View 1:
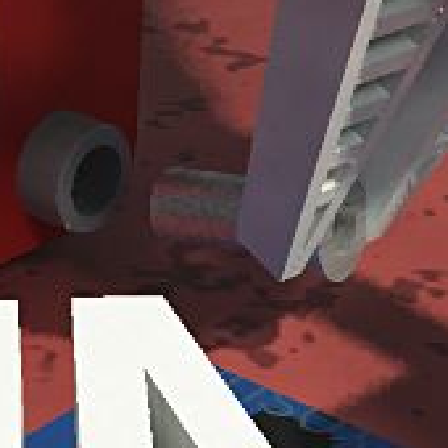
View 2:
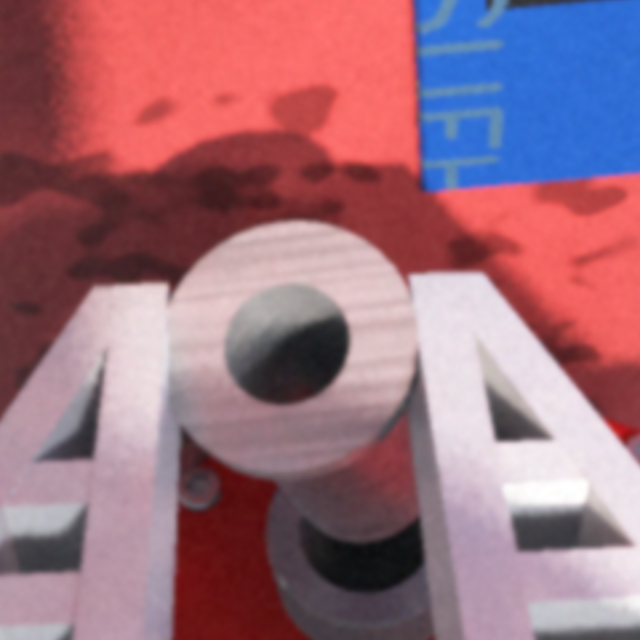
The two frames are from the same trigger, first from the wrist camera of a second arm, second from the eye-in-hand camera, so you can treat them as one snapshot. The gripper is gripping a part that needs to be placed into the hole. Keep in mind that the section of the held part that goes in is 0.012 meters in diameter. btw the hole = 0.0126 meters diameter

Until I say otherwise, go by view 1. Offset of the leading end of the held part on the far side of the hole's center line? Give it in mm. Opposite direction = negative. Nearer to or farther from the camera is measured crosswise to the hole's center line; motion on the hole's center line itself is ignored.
-0.8
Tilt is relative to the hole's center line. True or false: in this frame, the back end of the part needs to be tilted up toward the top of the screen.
False
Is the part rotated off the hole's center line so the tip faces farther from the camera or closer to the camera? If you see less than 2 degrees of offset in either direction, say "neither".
neither
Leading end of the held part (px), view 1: x=170, y=203
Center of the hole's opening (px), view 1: x=96, y=180
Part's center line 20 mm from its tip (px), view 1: x=278, y=219
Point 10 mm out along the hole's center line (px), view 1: x=142, y=198
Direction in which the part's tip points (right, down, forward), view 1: [-0.82, -0.20, 0.53]
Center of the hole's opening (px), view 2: x=366, y=528
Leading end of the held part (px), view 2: x=362, y=470
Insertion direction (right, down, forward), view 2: [0.06, 0.44, 0.89]
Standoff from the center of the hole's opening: 16.0 mm
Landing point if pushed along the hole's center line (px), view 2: x=370, y=539
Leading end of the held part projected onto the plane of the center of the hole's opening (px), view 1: x=96, y=174
